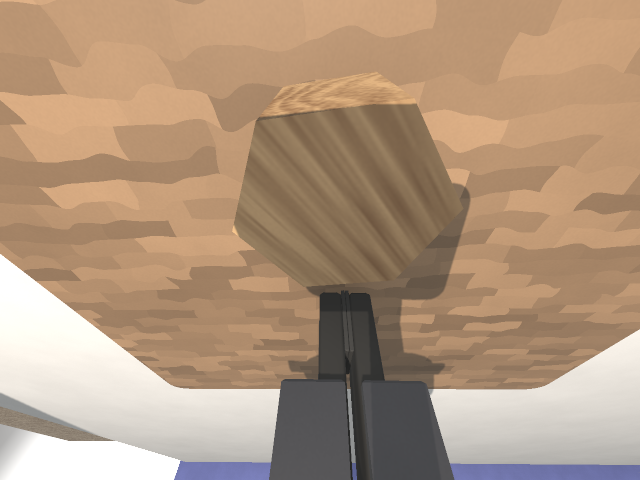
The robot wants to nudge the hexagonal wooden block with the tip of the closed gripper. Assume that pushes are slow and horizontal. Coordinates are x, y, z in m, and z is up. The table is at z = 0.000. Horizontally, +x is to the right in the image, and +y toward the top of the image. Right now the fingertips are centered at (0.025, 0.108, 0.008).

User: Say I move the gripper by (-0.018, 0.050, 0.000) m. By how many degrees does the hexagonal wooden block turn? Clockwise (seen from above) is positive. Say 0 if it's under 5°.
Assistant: 19

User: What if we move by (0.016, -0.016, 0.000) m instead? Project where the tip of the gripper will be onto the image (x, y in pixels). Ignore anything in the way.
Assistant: (373, 323)
